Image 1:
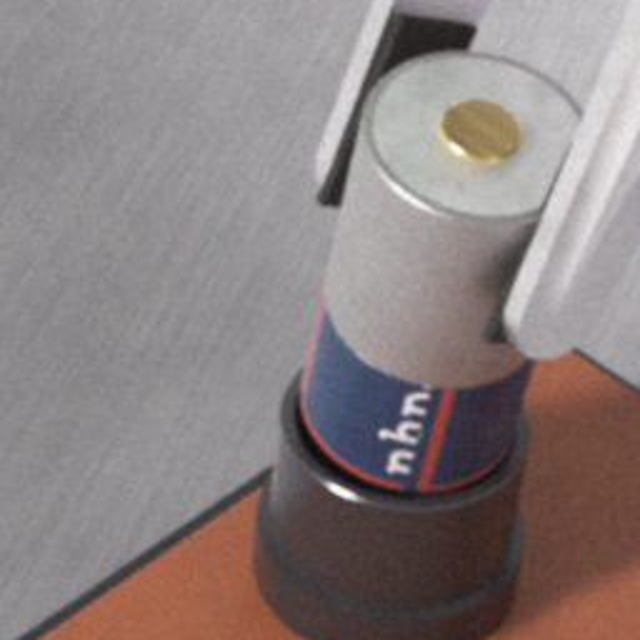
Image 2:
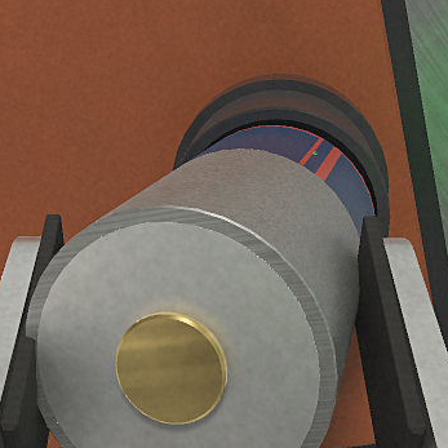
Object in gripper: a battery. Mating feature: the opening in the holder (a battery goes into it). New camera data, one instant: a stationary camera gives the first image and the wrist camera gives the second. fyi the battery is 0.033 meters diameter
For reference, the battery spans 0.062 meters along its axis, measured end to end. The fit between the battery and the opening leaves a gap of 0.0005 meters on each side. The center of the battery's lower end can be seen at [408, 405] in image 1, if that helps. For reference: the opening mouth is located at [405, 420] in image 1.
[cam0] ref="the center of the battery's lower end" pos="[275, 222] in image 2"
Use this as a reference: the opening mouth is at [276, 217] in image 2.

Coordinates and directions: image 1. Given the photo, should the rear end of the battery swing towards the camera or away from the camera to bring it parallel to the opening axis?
away
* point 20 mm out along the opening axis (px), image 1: [418, 323]
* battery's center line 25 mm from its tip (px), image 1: [436, 300]
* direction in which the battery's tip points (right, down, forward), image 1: [-0.10, 0.65, 0.75]
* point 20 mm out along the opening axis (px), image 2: [274, 253]
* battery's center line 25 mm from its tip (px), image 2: [244, 265]
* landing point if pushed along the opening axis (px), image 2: [275, 217]
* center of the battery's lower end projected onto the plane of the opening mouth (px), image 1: [405, 421]
